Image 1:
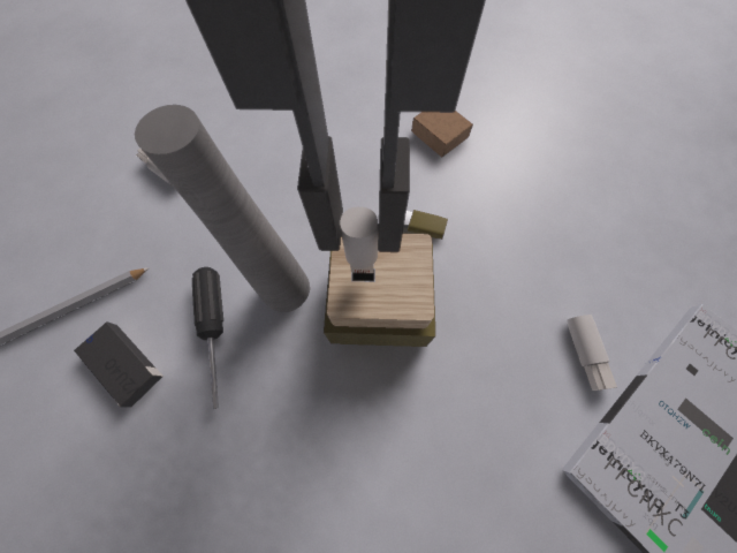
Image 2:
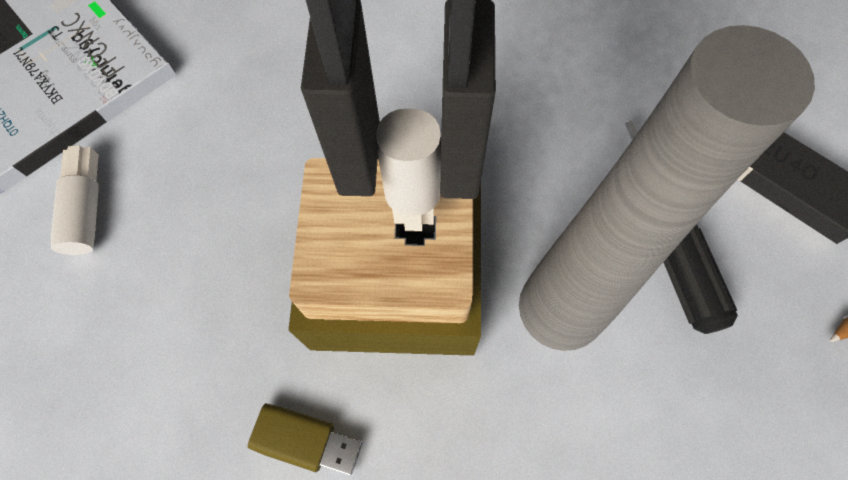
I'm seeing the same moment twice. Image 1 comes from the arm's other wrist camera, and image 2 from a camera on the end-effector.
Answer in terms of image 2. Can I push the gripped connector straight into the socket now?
Yes. It's lined up and straight, so slide it straight in.

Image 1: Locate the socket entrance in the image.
[363, 274]

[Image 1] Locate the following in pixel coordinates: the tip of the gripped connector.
[362, 266]

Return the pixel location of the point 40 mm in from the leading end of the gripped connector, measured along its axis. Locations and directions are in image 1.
[359, 228]

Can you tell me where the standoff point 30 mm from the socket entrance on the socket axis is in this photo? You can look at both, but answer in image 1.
[361, 251]

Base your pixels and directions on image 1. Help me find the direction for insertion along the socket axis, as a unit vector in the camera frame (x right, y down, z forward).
[0.01, 0.36, 0.93]

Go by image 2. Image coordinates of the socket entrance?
[415, 227]

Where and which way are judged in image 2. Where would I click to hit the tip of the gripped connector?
[414, 214]

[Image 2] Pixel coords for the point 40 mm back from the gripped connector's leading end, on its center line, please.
[409, 146]

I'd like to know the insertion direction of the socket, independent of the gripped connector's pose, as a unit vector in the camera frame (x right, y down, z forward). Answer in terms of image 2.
[0.02, 0.36, 0.93]

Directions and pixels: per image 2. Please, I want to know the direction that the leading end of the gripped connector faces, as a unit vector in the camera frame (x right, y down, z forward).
[0.02, 0.36, 0.93]

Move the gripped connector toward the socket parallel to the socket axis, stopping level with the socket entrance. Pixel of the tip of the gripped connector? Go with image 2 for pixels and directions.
[415, 227]

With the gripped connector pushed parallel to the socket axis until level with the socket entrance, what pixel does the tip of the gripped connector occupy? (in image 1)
[363, 274]
